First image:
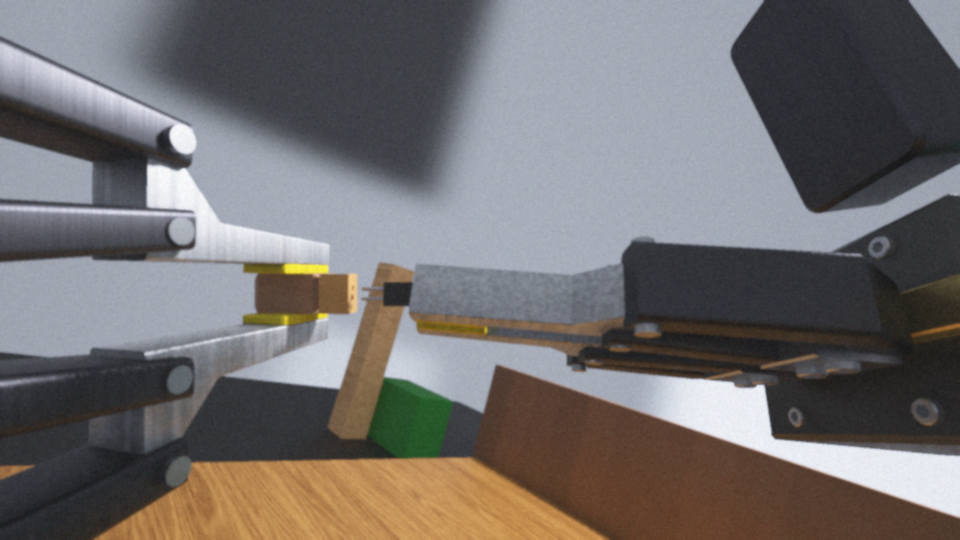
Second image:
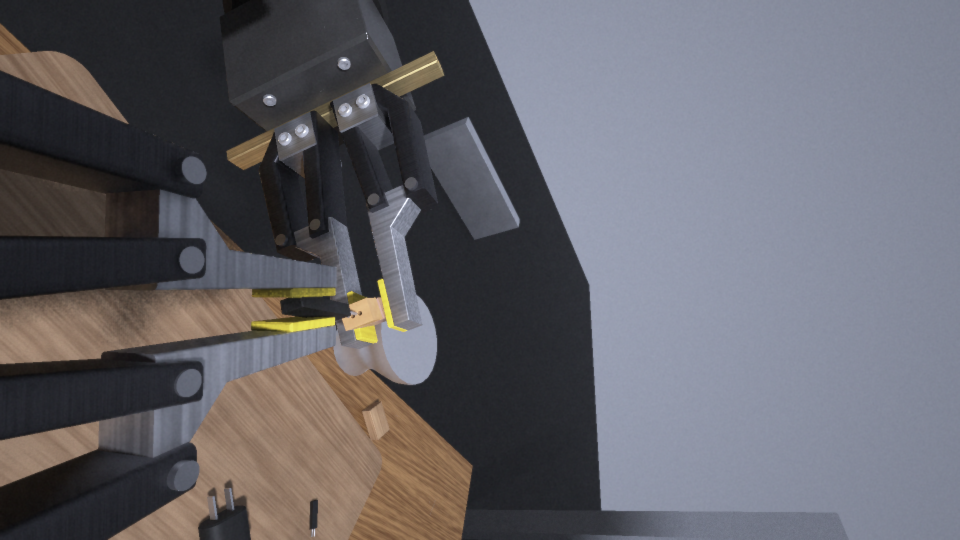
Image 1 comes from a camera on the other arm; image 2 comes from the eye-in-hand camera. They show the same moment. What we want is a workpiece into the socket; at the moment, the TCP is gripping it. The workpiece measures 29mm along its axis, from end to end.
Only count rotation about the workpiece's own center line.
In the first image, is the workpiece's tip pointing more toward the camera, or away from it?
away
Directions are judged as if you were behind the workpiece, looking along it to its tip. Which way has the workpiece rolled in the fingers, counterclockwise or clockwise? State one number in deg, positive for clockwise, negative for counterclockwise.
-18
